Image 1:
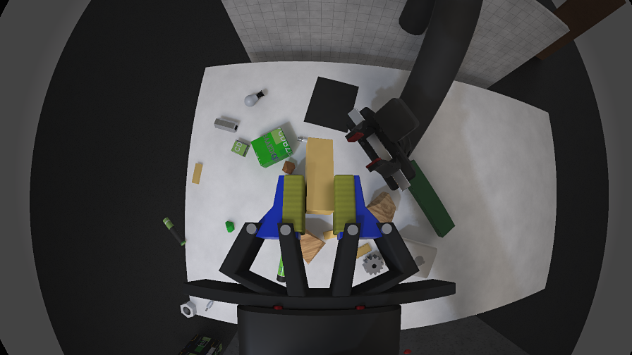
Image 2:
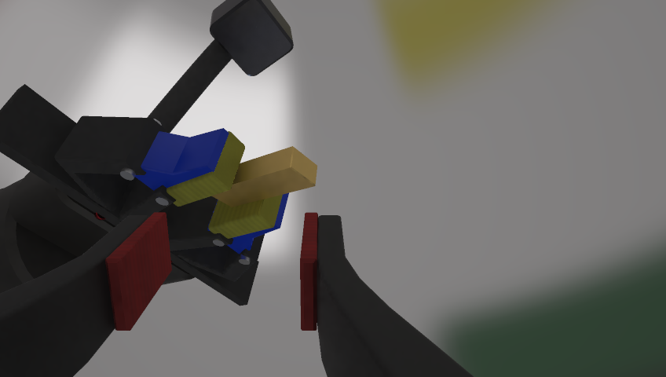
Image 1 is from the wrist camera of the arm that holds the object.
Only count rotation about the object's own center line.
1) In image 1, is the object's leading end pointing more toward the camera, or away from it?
away

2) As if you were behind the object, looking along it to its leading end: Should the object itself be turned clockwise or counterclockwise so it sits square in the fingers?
counterclockwise
